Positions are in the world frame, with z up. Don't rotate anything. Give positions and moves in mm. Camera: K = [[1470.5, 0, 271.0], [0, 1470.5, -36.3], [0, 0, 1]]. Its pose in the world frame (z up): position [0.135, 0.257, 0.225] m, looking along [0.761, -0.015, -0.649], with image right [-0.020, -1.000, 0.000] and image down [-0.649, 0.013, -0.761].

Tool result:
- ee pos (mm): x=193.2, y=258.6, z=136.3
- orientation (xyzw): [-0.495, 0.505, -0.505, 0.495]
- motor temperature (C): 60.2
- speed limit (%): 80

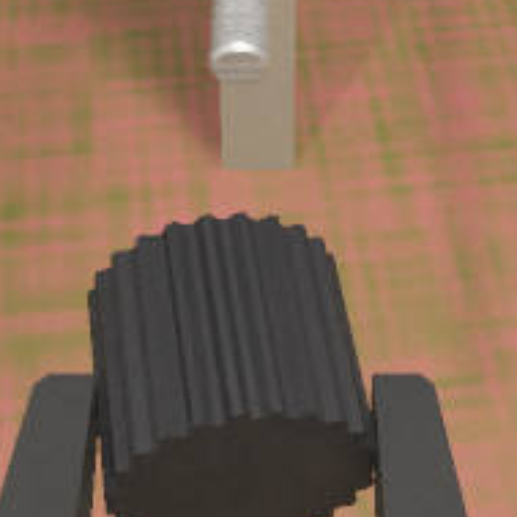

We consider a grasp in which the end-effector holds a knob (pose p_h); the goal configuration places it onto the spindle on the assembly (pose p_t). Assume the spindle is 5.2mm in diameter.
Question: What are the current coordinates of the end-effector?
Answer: x=193.2, y=258.6, z=136.3
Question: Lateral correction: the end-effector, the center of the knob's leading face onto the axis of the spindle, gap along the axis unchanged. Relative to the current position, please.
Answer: x=0.0, y=-1.5, z=-0.6
